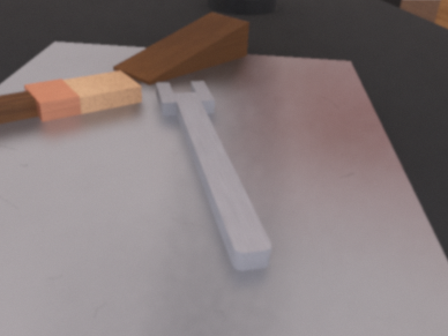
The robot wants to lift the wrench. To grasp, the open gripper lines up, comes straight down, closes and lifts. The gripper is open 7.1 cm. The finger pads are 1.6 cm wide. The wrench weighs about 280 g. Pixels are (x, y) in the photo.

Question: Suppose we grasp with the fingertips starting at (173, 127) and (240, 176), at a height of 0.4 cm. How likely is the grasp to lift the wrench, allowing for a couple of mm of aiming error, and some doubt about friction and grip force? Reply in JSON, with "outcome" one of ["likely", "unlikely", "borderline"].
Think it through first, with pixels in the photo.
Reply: Way in: a finger hits the wrench at (234, 170).
Answer: {"outcome": "unlikely"}
